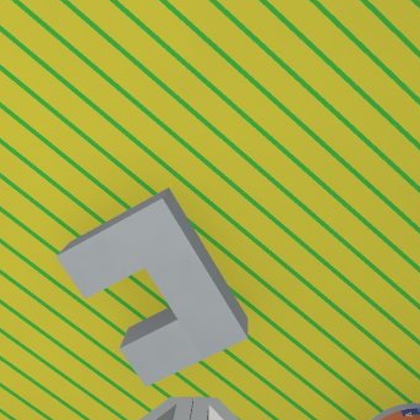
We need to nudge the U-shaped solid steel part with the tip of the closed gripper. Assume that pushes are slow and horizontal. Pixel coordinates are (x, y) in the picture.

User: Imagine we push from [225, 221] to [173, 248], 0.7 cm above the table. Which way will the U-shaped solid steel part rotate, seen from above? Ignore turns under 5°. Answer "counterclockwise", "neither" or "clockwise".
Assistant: counterclockwise
